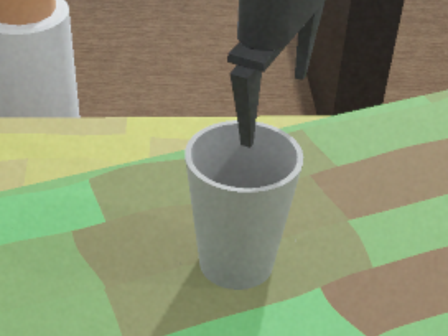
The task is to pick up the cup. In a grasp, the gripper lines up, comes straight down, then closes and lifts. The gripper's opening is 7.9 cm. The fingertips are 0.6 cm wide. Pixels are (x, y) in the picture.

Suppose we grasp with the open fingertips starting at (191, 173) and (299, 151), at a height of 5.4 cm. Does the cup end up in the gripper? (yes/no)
no
